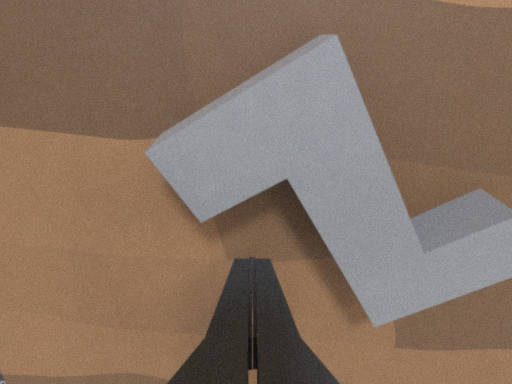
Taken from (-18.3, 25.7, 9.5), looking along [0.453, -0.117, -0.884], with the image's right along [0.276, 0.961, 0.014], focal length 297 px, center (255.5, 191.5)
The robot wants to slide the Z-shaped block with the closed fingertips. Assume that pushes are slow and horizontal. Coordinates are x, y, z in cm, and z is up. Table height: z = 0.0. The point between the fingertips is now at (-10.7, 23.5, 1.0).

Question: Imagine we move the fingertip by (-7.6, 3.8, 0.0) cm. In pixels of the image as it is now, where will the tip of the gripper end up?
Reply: (311, 16)

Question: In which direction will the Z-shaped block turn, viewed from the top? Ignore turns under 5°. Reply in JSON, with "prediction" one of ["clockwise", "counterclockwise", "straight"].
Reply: {"prediction": "clockwise"}
